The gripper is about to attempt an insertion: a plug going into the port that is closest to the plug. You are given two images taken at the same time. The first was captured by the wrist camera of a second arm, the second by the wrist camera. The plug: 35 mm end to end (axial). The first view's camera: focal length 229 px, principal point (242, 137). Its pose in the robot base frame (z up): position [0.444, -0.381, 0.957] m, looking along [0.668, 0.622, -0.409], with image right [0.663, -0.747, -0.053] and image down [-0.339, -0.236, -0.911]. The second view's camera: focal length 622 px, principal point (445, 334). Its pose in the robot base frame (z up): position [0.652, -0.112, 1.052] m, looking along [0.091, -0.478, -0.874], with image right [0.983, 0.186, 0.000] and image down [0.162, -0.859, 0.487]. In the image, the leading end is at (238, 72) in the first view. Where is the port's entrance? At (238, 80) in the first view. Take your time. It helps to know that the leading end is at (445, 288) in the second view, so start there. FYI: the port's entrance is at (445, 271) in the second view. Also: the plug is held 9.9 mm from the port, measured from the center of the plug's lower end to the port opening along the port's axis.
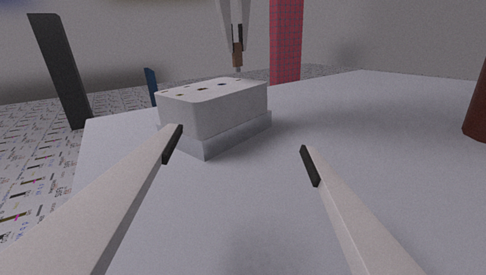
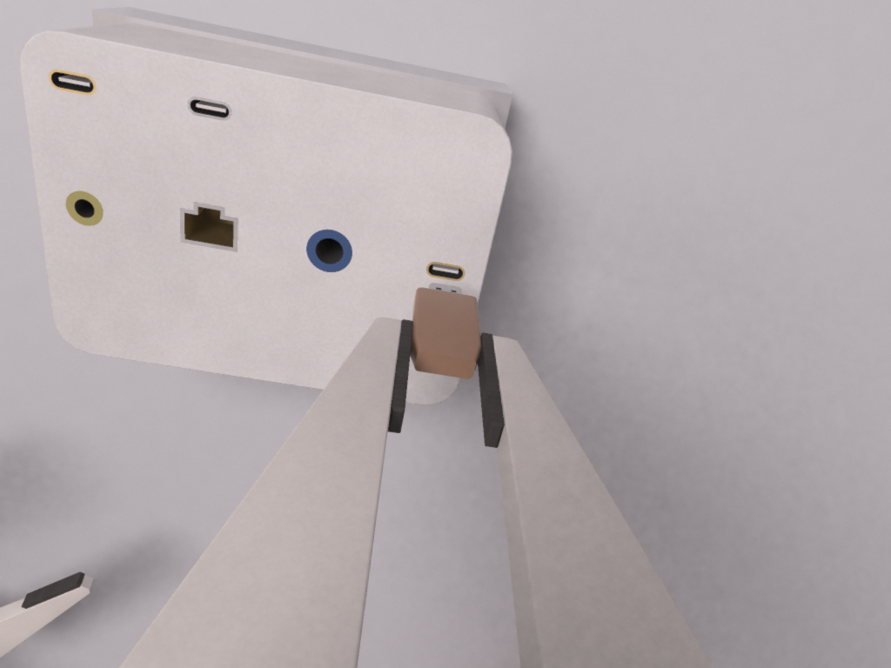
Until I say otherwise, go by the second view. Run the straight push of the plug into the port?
Yes. It's lined up and straight, so slide it straight in.
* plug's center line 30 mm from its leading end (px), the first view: (236, 47)
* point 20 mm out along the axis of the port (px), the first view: (237, 64)
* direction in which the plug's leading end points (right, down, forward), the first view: [0.05, 0.91, 0.41]
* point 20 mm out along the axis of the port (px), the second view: (445, 306)
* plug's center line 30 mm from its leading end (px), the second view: (445, 351)
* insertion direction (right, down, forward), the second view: [0.00, -0.49, 0.87]
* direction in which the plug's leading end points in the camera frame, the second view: [0.00, -0.49, 0.87]
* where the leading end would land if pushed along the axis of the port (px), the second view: (445, 272)
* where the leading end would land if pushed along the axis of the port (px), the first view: (238, 80)
